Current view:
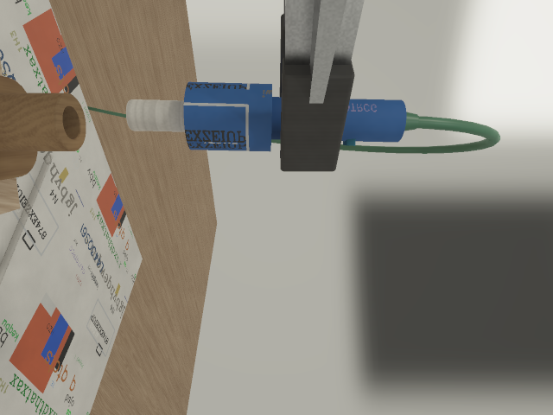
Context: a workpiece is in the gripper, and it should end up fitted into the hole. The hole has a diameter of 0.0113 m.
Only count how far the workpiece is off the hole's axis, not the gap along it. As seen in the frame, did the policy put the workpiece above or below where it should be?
Above
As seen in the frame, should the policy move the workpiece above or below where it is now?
Below
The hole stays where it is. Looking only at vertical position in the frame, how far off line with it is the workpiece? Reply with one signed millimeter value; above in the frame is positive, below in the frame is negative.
+3 mm
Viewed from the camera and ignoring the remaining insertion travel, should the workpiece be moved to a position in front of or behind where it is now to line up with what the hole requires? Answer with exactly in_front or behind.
behind
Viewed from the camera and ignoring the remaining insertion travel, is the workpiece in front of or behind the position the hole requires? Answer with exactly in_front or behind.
in_front
